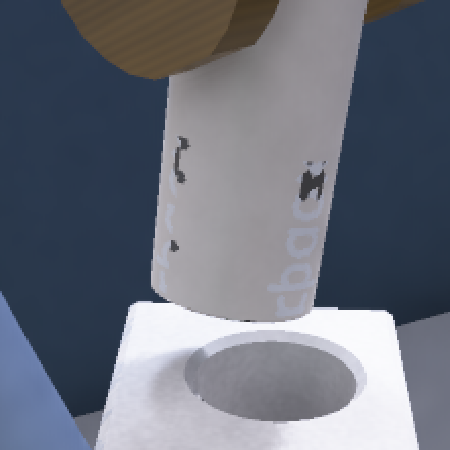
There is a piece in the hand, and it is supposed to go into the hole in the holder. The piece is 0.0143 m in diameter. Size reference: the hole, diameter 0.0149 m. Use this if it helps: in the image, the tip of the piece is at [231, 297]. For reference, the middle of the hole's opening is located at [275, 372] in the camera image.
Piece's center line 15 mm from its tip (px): [256, 114]
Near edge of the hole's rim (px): [276, 416]
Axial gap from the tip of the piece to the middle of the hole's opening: 6.4 mm
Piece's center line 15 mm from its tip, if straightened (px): [232, 118]
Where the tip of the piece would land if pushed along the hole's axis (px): [231, 362]

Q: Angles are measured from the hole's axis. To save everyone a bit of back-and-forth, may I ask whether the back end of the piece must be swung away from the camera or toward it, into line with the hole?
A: Toward

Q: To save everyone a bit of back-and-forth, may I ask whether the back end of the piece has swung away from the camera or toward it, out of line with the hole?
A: Away

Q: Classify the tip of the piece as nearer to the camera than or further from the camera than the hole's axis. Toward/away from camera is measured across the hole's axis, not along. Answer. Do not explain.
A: Further

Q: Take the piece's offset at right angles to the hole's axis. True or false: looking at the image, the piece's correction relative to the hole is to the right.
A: True

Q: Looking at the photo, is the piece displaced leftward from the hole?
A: Yes

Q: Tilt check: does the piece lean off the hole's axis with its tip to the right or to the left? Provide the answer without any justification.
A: Left

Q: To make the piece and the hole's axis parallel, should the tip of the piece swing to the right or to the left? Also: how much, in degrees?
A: 7.2° right
